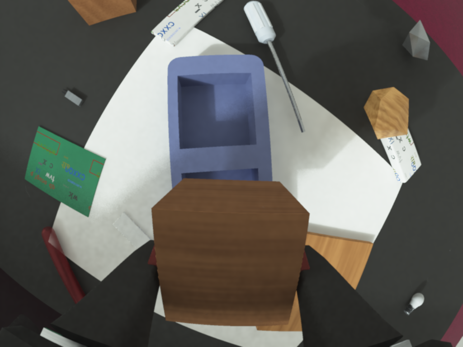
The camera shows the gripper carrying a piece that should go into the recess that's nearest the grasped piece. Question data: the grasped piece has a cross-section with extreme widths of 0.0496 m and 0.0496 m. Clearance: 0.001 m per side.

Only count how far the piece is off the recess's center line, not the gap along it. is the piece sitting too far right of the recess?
yes
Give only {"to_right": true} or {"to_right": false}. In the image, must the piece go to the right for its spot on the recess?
{"to_right": false}
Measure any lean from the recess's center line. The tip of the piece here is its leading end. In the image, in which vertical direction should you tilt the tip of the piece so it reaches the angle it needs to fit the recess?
Down
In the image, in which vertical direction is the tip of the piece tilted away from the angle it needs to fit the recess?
Up
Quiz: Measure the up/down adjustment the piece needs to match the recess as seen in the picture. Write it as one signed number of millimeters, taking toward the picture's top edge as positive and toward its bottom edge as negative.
+2.2 mm
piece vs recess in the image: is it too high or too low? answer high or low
low
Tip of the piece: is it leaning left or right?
Right.
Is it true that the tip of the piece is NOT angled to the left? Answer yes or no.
yes
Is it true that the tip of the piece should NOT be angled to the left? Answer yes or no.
no
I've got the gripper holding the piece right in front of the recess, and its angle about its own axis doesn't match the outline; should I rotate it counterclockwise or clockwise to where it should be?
Rotate it 5° counterclockwise.
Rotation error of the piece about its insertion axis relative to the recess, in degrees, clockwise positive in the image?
+5
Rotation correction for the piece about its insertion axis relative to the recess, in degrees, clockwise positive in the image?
-5
